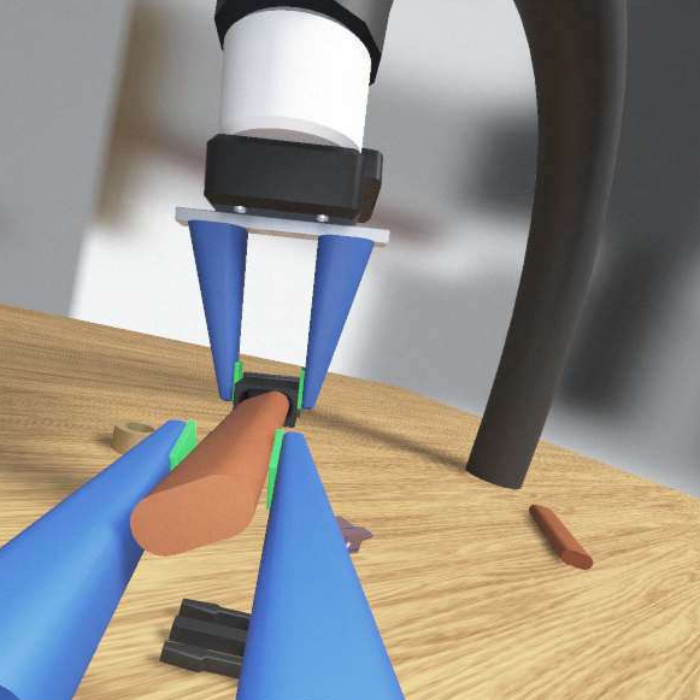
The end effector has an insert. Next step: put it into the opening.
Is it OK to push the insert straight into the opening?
Not yet. Roll the insert 25° clockwise, as seen from its rear end. Then slide it straight in.
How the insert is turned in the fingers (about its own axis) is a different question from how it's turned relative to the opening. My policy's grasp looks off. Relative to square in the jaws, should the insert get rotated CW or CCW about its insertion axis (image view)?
CW
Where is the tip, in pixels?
(262, 409)
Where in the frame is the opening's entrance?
(264, 405)
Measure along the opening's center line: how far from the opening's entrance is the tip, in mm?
Hard to tell from nearly end-on: probably 3 to 25 mm. A side view would settle it.
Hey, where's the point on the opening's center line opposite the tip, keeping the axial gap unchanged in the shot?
(262, 409)
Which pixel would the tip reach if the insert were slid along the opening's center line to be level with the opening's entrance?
(264, 405)
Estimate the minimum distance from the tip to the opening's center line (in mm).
0.1 mm
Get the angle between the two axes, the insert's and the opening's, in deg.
0°
